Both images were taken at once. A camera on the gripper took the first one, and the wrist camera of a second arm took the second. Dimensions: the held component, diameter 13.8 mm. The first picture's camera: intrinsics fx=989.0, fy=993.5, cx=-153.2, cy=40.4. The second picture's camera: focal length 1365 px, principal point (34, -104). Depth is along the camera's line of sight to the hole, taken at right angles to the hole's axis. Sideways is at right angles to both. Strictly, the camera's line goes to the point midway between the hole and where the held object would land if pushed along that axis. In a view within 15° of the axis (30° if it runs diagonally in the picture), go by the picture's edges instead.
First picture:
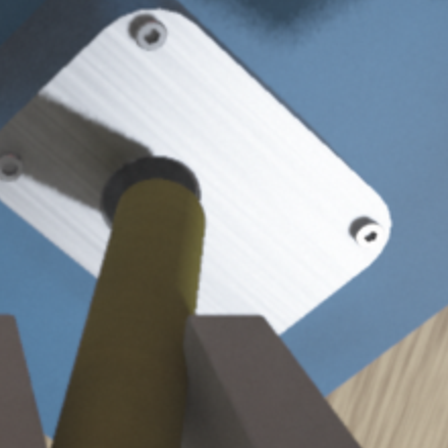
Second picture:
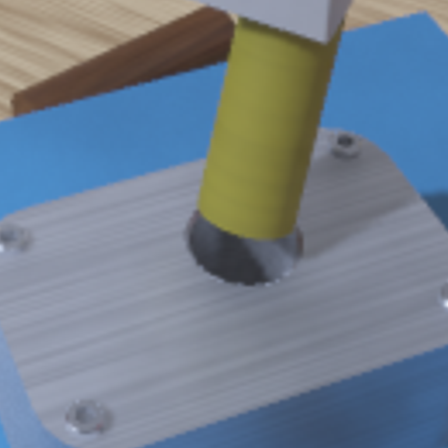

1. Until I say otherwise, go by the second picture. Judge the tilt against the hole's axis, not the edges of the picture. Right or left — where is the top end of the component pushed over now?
It is pushed over to the right.
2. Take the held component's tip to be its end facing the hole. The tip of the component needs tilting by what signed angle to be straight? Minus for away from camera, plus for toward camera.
-20.7°
